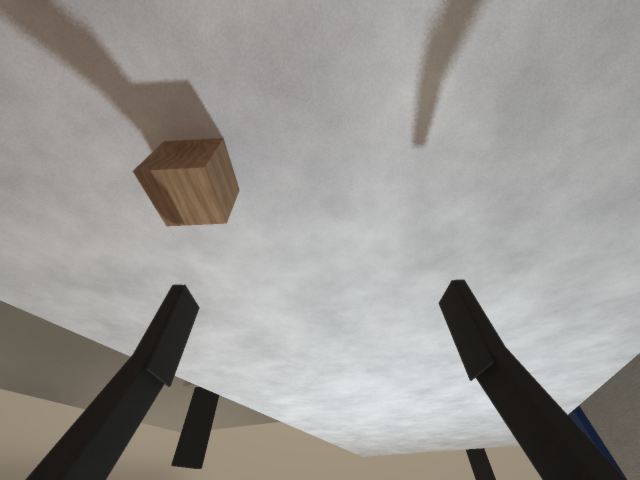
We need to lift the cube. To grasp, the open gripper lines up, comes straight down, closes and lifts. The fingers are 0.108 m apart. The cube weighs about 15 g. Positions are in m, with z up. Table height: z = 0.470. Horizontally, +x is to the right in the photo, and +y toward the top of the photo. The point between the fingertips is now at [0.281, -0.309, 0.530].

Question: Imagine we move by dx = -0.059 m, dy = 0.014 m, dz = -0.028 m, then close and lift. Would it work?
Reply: No.

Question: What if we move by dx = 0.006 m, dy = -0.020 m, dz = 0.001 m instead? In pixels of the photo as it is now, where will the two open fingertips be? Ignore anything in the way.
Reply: [218, 321] and [442, 316]

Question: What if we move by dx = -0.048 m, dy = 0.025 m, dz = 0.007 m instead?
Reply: [18, 273] and [338, 268]
